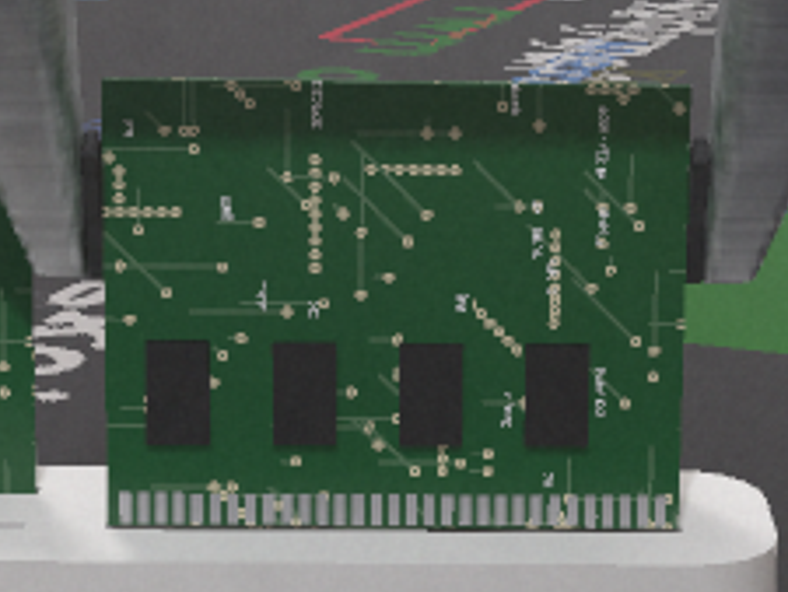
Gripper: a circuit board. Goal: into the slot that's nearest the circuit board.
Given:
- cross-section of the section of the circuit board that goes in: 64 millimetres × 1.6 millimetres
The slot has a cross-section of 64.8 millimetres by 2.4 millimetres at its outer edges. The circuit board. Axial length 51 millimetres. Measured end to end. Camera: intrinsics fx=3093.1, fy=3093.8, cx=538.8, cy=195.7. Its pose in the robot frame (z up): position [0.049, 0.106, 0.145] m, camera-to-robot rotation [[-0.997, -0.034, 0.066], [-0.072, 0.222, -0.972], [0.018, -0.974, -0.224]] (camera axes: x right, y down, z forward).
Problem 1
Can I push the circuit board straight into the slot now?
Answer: Yes. It's lined up and straight, so guide it straight in.
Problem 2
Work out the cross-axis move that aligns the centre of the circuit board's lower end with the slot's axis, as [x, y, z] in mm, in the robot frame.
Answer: [-0.1, 0.1, 0.0]
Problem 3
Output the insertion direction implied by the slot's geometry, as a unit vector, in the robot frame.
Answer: [0.00, 0.00, -1.00]
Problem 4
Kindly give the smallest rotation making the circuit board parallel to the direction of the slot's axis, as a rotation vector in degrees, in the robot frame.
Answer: [0, 0, 0]
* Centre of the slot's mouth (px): (394, 527)
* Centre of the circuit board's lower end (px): (393, 526)
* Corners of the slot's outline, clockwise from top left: (109, 522), (677, 526), (679, 533), (107, 529)
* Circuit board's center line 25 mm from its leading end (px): (395, 311)
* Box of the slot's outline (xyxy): [107, 522, 679, 533]
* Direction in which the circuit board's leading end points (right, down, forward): [-0.02, 0.97, 0.23]
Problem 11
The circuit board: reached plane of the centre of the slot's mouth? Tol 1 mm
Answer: Yes
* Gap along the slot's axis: 0 mm
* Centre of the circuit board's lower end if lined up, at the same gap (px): (394, 526)
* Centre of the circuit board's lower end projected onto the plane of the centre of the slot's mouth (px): (393, 527)
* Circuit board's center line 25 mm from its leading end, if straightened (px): (395, 311)
